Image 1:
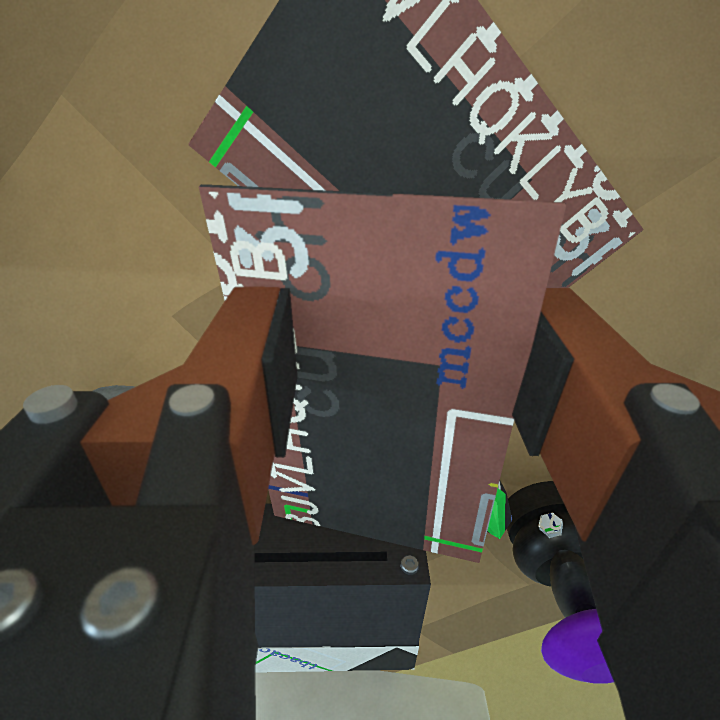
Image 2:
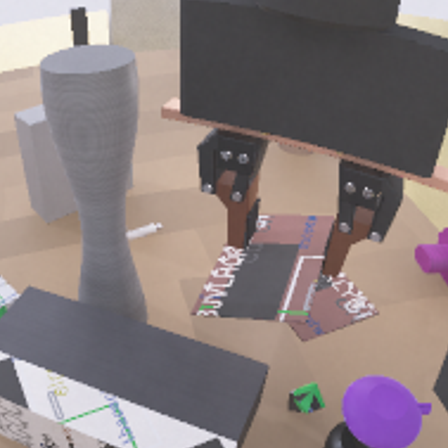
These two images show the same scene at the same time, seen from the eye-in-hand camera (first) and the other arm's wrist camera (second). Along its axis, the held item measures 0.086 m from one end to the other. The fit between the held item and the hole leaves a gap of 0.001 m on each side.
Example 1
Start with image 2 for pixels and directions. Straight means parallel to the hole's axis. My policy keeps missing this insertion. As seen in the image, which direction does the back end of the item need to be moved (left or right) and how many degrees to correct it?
Right, 2 degrees
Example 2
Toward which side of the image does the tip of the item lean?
Right
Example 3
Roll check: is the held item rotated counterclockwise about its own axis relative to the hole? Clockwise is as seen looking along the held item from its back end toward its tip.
No
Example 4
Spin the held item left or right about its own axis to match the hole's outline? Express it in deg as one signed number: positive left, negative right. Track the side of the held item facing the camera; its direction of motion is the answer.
-16
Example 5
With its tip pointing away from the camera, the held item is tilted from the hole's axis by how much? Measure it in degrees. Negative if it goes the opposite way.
-1
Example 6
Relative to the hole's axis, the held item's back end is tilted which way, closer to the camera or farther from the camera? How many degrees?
1 degree farther
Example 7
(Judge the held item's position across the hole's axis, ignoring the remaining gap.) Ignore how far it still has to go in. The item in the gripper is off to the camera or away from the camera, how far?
To the camera, 12.9 mm.
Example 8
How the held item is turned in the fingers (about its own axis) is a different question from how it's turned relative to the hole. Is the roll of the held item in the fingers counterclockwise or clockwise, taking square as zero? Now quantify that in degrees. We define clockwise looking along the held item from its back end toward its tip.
16 degrees clockwise
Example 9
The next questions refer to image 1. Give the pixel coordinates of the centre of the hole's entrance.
(293, 557)
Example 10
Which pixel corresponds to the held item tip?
(371, 537)
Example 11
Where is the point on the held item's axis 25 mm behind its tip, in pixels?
(370, 472)
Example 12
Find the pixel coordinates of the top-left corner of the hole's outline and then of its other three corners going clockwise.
(200, 553), (386, 551), (387, 560), (197, 563)
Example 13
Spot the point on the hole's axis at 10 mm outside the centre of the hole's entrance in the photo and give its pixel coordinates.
(290, 538)
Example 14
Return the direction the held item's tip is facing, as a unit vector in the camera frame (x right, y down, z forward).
[0.03, 0.81, 0.59]
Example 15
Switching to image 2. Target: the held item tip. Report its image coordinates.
(246, 318)
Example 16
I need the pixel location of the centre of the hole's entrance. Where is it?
(179, 347)
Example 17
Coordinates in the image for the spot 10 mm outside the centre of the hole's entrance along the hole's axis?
(188, 332)
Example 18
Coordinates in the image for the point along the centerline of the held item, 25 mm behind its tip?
(260, 283)
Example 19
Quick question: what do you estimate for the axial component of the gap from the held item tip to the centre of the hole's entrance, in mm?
21.9
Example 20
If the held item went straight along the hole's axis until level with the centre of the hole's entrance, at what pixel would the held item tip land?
(229, 353)
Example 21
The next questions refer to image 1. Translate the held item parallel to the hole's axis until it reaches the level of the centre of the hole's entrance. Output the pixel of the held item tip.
(369, 581)
